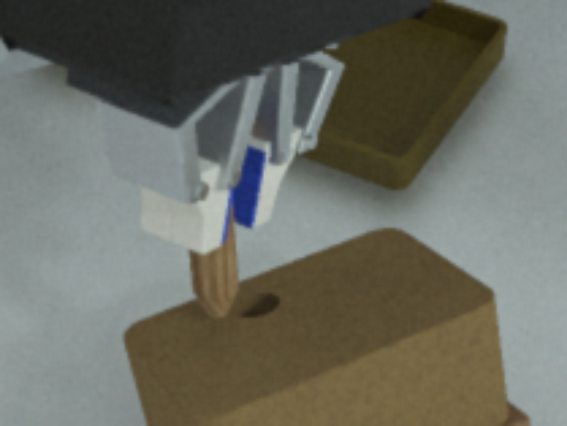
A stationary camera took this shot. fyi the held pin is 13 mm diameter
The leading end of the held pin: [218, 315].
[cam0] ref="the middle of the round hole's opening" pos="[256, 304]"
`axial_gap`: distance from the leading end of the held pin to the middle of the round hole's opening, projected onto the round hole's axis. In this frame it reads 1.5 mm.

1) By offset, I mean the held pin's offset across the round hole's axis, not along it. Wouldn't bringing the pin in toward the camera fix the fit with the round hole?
No
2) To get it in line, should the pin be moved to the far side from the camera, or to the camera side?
To the far side from the camera, 4 mm.
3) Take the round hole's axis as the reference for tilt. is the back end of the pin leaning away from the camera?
yes
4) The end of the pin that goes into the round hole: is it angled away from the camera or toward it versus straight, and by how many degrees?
Toward the camera, 9.2°
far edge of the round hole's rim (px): [253, 293]
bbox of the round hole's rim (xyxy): [232, 292, 280, 317]
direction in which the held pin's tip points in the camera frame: [0.05, 0.93, 0.36]
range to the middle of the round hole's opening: 40.6 cm
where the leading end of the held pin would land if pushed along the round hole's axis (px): [219, 320]
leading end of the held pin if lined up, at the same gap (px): [255, 300]
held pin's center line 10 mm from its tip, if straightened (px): [210, 284]
